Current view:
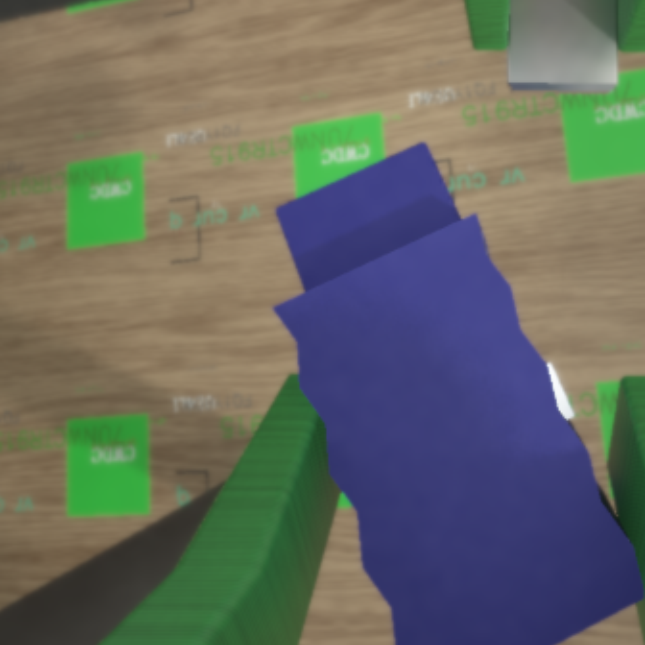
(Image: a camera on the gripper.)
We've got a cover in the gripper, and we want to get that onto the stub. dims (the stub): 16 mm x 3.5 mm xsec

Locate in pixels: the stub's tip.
(561, 92)
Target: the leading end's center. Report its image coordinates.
(358, 182)
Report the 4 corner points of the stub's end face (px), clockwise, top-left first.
(511, 89), (613, 90), (609, 94), (510, 93)
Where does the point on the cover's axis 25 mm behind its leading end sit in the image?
(434, 363)
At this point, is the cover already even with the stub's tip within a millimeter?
No
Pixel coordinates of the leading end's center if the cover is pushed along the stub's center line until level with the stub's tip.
(360, 76)
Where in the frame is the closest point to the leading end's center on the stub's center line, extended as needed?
(561, 187)
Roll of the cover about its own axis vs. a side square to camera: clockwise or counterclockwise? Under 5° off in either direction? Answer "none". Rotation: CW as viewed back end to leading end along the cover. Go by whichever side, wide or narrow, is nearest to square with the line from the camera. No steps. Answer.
Counterclockwise
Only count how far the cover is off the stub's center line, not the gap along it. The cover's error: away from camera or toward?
Toward the camera.
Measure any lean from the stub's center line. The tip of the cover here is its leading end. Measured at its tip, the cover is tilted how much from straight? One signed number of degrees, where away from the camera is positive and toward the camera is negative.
+15.1°
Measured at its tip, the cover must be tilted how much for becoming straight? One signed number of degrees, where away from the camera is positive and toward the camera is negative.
-15.1°
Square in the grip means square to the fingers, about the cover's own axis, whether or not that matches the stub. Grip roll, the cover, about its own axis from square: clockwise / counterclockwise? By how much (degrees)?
3.1° counterclockwise
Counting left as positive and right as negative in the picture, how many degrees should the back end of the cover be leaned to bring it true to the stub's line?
24.6°
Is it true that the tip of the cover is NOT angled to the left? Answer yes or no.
no
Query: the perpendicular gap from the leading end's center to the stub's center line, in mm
28.5
